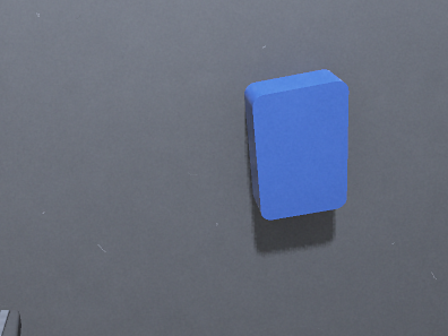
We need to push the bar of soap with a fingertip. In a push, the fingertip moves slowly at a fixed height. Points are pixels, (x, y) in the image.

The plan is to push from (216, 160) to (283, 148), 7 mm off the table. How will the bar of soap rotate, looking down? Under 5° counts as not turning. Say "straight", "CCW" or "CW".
straight

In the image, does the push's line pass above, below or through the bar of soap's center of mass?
Through it

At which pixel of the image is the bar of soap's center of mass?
(296, 147)

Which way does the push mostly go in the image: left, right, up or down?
right
